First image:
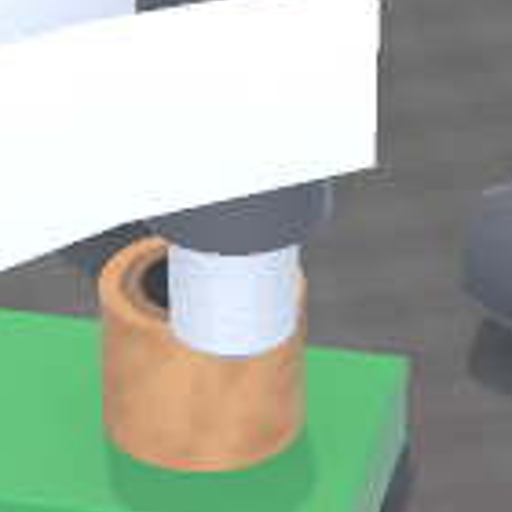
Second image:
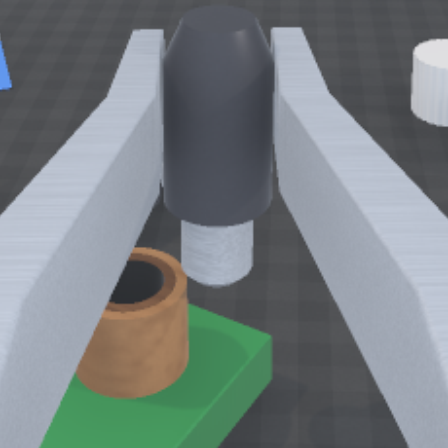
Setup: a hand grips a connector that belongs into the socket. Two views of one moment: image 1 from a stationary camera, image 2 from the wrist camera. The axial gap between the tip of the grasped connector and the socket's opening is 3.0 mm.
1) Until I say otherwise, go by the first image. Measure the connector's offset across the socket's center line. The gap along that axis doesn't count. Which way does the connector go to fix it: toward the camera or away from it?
Away from the camera, 15 mm.

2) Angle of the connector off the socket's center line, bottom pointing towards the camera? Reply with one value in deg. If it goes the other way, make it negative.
-1

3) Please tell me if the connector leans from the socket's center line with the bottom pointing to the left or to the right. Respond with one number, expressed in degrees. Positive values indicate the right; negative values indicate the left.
0
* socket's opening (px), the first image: (201, 282)
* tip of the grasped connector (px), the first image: (233, 336)
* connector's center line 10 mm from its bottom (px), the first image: (233, 242)
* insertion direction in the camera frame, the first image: [0.01, 0.78, 0.62]
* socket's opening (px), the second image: (128, 281)
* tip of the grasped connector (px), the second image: (216, 271)
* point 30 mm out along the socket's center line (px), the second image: (121, 118)
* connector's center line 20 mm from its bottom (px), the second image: (217, 162)
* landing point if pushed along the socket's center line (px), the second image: (216, 287)
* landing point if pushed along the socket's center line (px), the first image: (233, 364)

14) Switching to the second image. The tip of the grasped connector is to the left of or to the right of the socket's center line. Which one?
right

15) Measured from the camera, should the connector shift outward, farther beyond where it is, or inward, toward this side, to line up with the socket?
Outward

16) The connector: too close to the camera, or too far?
Too close
